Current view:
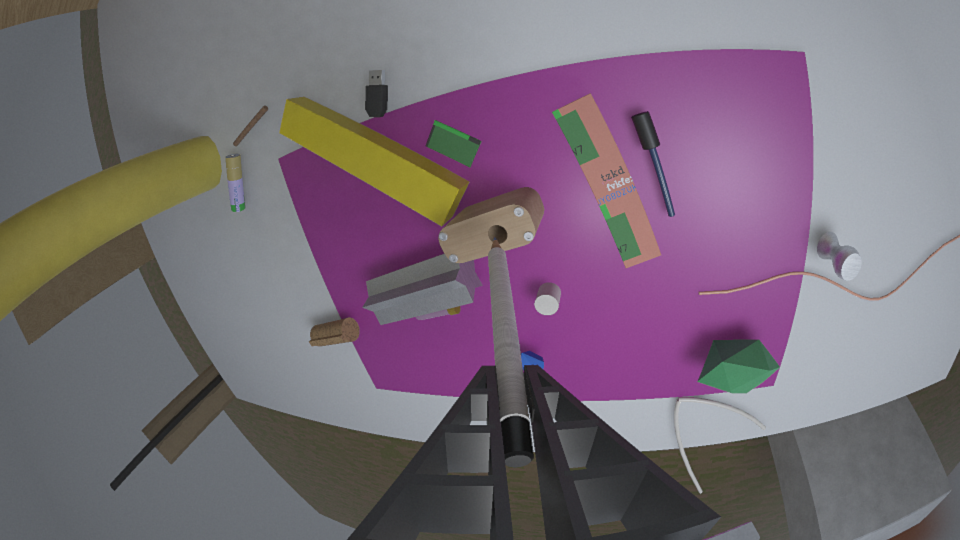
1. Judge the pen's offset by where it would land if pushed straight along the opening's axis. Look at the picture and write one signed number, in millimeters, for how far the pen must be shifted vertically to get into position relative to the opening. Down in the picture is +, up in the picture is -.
+1.8 mm
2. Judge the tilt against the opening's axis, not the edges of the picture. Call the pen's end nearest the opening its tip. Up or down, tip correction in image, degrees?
Down 3°
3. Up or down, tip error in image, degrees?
Up 3°
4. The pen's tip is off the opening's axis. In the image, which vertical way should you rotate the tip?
Down
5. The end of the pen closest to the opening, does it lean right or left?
It leans left.
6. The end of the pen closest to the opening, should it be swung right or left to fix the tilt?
It should be swung right.
